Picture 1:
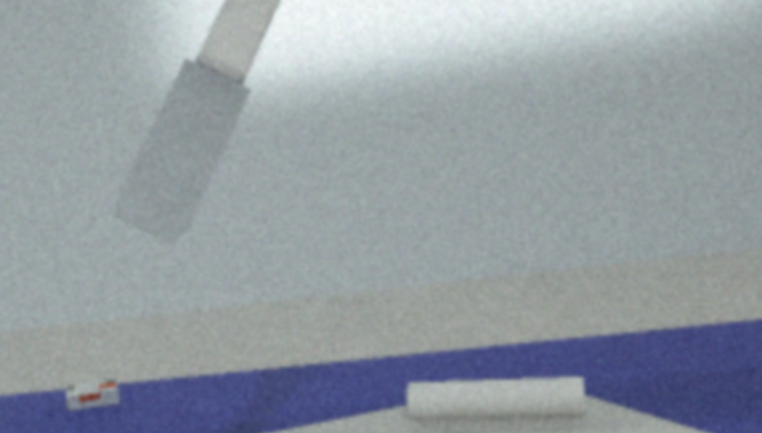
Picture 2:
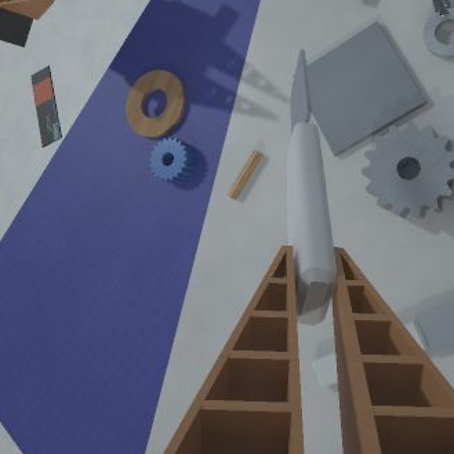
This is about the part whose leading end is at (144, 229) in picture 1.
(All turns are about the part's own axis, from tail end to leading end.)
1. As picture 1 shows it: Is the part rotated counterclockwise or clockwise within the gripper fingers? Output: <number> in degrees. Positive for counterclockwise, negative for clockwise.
9

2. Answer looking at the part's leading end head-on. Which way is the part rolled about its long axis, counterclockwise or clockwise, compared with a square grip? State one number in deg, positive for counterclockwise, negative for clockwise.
9

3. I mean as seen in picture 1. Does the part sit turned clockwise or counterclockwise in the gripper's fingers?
Counterclockwise
